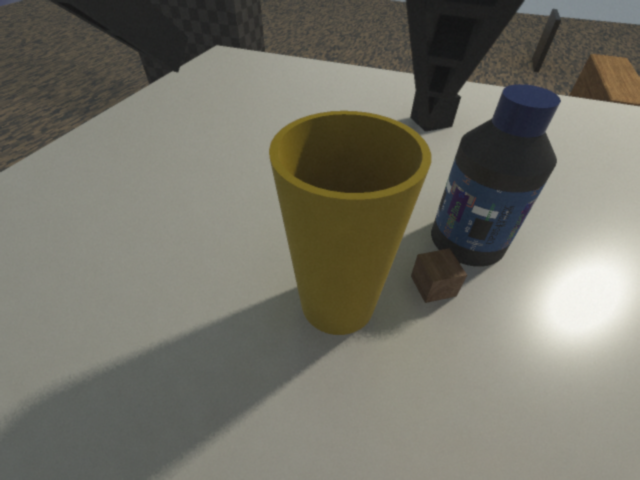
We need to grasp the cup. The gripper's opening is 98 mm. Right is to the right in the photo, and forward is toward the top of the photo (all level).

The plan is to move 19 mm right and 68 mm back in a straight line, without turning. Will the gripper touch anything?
No
